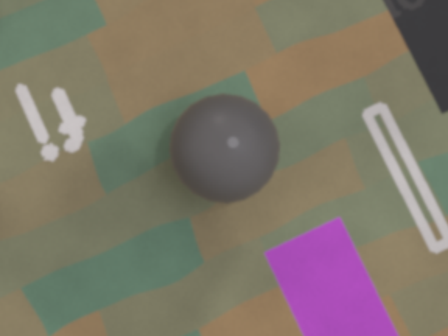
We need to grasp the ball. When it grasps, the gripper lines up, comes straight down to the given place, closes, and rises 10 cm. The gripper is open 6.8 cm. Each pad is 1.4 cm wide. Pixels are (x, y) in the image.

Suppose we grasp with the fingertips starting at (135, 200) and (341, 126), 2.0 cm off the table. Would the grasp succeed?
Yes.
